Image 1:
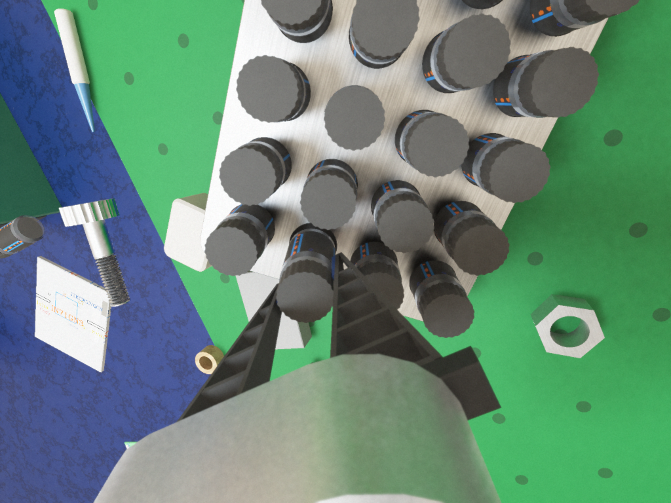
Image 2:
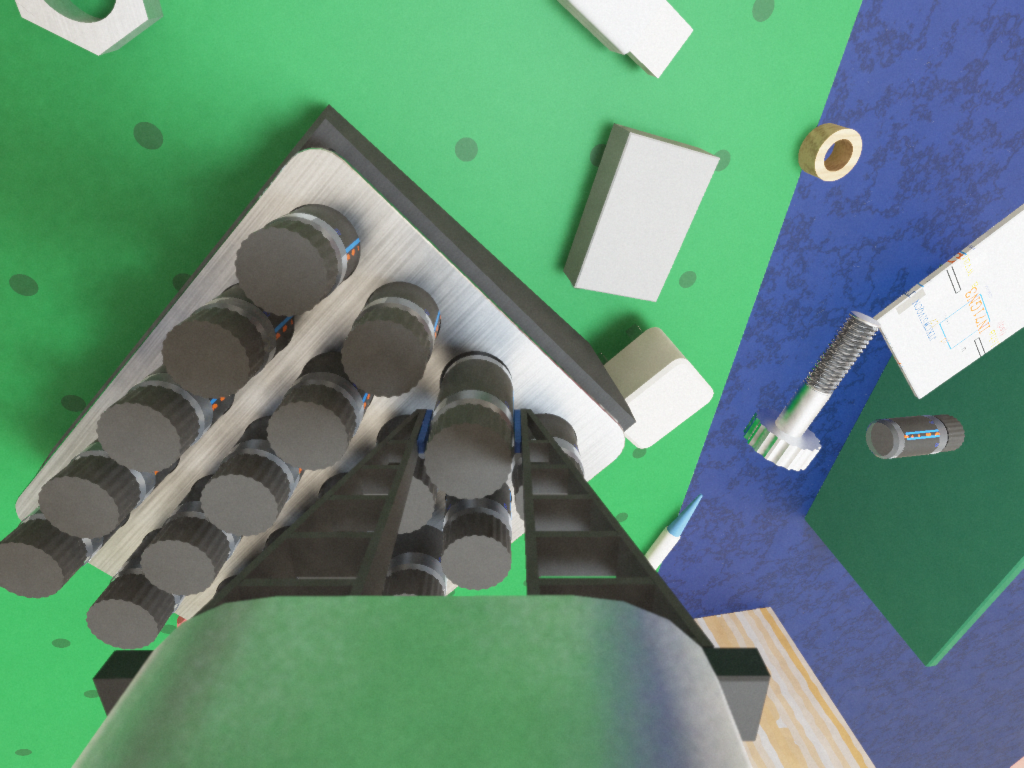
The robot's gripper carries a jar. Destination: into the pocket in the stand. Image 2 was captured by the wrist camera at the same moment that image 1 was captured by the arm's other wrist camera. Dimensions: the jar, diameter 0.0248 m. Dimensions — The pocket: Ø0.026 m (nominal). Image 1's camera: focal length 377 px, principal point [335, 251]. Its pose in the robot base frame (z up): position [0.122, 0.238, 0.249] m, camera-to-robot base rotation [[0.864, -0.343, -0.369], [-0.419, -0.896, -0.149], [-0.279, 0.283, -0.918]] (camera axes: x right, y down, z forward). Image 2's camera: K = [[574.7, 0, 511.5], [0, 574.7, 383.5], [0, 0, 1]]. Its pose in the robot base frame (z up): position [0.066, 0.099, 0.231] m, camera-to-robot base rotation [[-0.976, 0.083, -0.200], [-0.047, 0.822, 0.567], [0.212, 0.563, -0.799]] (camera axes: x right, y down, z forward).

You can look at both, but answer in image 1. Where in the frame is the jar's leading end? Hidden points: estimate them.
[312, 249]
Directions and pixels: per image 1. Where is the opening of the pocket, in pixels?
[313, 245]
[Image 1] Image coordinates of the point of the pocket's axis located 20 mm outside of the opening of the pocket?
[309, 260]
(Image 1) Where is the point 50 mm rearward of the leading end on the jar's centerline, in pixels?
[305, 295]
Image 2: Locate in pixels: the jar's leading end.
[477, 386]
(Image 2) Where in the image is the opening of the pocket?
[476, 385]
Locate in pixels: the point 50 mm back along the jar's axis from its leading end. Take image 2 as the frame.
[468, 458]
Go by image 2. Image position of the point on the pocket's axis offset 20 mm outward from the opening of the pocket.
[474, 410]
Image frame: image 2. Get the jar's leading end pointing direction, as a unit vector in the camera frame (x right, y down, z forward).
[0.00, -0.38, 0.92]
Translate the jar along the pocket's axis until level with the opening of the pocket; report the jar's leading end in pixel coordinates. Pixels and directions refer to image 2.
[478, 383]
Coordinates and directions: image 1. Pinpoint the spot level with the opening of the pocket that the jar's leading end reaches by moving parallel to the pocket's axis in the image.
[312, 247]
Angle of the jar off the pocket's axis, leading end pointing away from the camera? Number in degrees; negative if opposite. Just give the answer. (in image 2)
2
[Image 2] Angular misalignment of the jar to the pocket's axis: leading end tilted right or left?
Right
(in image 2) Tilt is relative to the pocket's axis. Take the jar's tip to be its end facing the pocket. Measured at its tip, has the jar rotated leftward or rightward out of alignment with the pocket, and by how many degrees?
Rightward, 2°
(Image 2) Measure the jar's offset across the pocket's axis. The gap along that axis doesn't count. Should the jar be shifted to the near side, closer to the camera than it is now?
No
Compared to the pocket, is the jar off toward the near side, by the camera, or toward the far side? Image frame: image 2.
Toward the near side, 0.8 mm.
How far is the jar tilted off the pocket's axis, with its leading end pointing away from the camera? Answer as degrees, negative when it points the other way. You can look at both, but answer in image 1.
0
